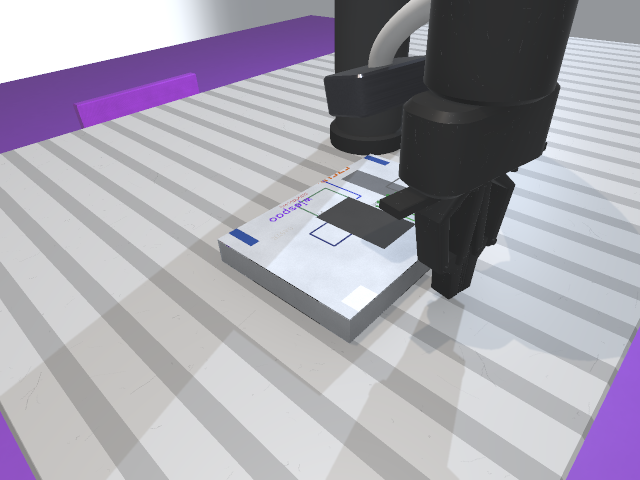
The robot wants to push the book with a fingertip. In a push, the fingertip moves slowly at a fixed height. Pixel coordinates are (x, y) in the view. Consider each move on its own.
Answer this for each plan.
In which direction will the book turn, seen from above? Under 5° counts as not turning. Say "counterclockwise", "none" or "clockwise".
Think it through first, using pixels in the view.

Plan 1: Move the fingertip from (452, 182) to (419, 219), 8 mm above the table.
Center of mass: (362, 226)
Looking along the push, its line passes 33 mm left of the center of mass.
Pushing on the left turns it clockwise.
Answer: clockwise

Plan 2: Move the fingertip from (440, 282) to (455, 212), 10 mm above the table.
Center of mass: (362, 226)
Looking along the push, its line passes 68 mm right of the center of mass.
Pushing on the right turns it counterclockwise.
Answer: counterclockwise

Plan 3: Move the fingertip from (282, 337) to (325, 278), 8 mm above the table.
Center of mass: (362, 226)
The line of the push goes through the center of mass.
That leaves almost no lever to turn it.
Answer: none
